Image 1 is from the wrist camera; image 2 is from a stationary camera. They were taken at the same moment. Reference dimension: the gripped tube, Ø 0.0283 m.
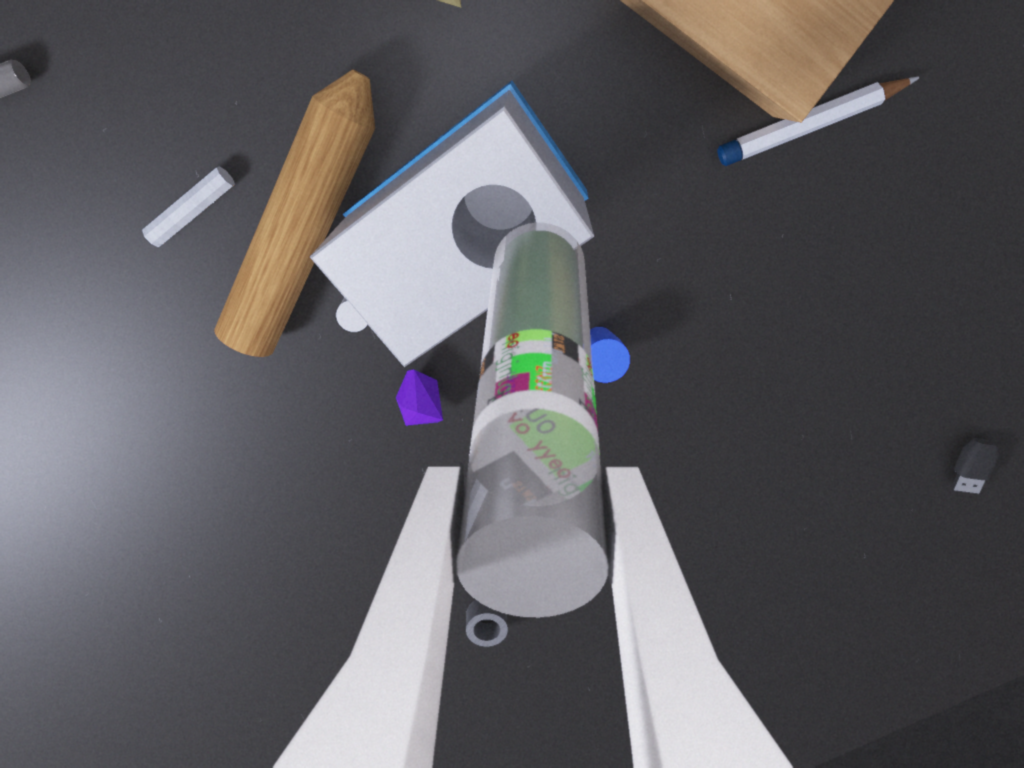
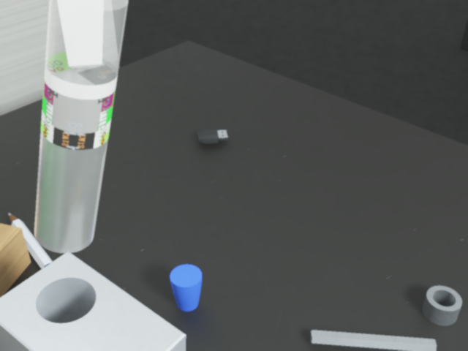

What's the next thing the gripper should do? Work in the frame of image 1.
Swing the gripped tube's tail end 11° toward the top of the picture, pivoting on its tip. Shift the gripped tube 15.5 mm to the left and 3.5 mm toward the top of the picture. Then slide it straight in.
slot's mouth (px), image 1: (494, 227)
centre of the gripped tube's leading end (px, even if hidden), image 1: (539, 263)
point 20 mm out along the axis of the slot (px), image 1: (491, 243)
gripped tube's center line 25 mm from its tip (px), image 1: (538, 303)
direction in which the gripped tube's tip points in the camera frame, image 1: [0.04, -0.59, 0.80]
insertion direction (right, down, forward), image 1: [0.02, -0.43, 0.90]
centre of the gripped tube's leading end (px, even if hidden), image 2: (64, 234)
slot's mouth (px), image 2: (66, 299)
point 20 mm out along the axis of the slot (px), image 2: (61, 272)
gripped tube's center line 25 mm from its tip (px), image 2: (68, 195)
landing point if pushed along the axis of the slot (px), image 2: (71, 275)
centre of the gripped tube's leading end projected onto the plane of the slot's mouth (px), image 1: (538, 237)
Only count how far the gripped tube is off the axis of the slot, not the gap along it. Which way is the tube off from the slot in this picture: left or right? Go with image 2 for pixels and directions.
right
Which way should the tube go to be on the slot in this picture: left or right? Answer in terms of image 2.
left
